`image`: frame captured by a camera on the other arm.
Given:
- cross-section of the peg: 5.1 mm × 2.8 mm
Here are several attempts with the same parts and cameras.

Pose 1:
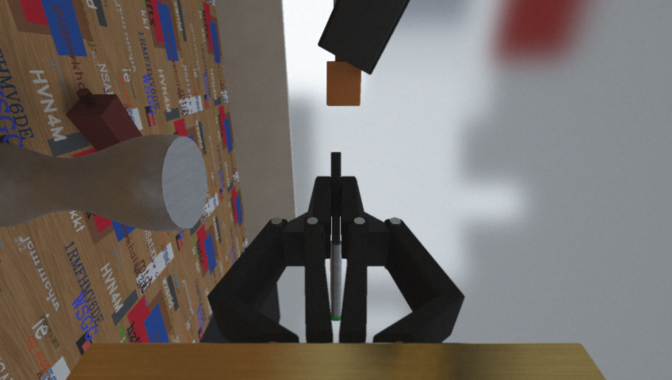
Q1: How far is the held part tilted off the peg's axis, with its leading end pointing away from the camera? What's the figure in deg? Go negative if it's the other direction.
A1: -9
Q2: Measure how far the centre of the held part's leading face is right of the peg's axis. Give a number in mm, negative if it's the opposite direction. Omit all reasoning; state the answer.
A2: 3.2
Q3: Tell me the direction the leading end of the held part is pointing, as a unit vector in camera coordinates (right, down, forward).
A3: [-0.01, 0.91, 0.41]

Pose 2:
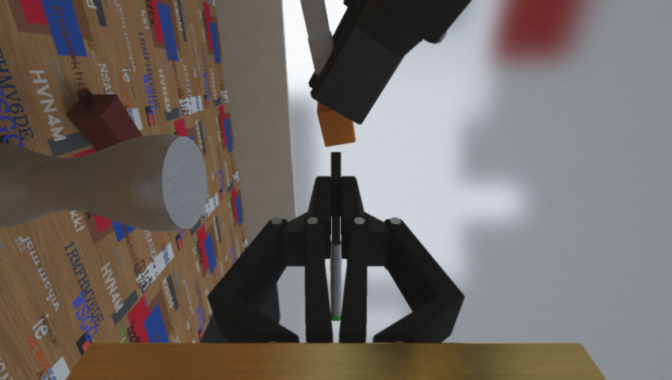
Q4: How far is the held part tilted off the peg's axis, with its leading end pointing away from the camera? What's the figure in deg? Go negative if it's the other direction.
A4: 8
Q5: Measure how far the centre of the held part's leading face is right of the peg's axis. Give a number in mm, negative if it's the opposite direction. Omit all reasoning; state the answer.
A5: 2.0
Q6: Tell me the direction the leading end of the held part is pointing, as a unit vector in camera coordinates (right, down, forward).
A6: [0.18, 0.74, 0.65]

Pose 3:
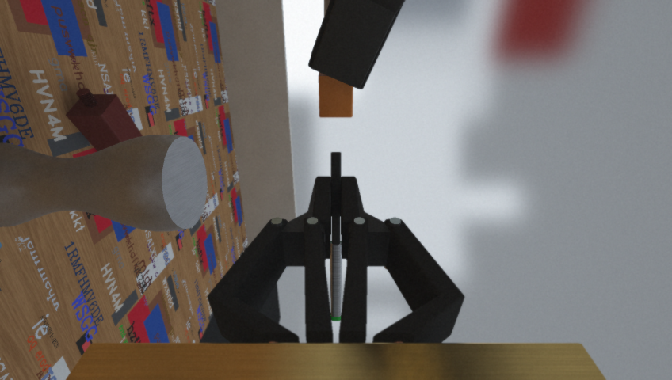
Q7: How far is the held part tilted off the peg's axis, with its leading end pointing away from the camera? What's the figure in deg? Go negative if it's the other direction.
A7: 0
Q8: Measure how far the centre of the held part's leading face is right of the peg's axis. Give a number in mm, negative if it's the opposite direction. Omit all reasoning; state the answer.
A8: 0.0
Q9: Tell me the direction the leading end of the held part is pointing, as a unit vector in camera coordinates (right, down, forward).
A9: [0.00, 0.84, 0.54]

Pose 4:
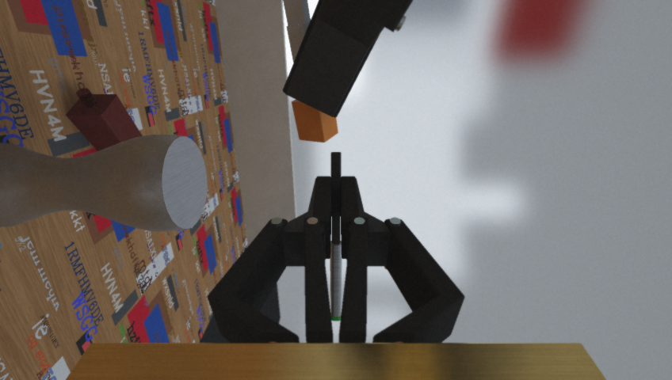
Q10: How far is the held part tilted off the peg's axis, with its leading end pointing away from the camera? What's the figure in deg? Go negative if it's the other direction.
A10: -2
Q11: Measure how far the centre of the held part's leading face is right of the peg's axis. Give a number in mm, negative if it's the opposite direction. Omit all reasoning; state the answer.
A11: -8.0
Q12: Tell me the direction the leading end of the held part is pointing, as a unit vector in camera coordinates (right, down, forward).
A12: [0.13, 0.85, 0.50]
